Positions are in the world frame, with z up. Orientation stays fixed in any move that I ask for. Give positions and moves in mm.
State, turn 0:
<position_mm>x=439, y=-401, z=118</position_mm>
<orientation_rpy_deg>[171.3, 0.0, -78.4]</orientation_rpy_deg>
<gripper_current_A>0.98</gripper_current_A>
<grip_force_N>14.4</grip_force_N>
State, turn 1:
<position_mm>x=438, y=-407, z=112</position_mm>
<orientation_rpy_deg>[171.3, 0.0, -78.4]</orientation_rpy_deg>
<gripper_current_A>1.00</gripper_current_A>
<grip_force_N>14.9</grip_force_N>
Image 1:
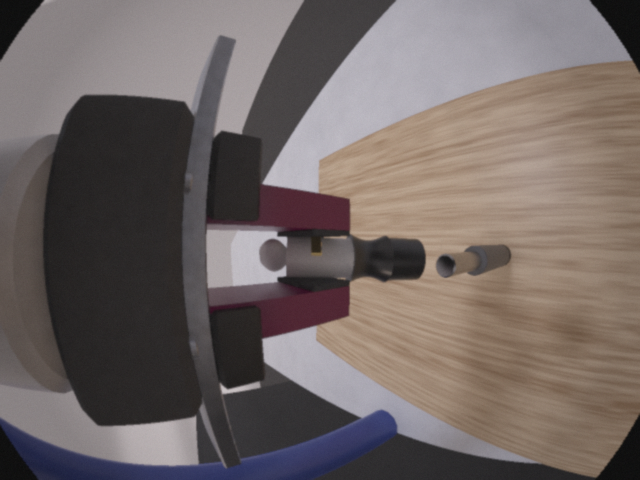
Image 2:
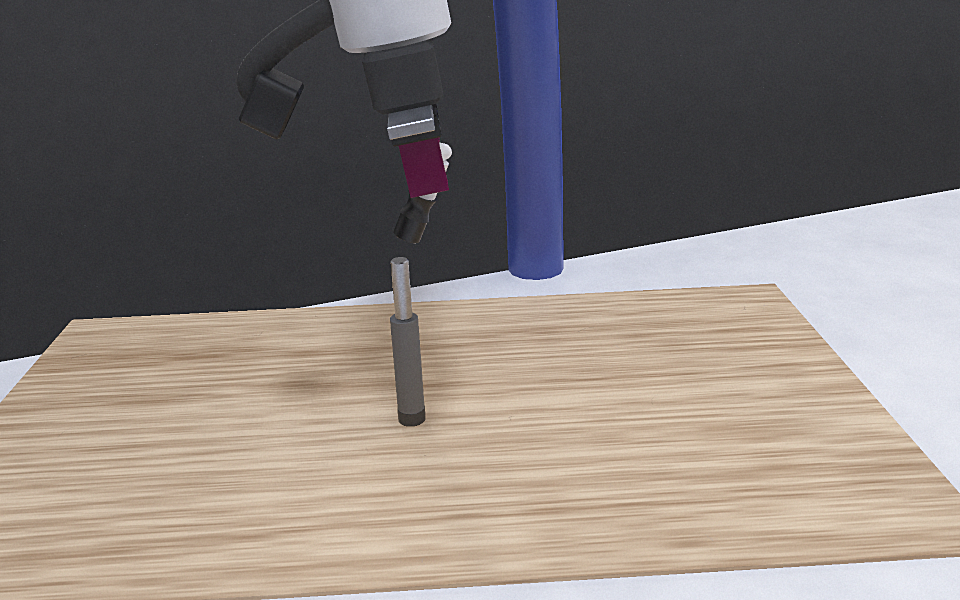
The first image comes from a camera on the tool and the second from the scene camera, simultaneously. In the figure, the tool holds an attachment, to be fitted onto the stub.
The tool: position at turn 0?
x=439, y=-401, z=118
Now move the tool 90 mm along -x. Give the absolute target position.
x=348, y=-407, z=112
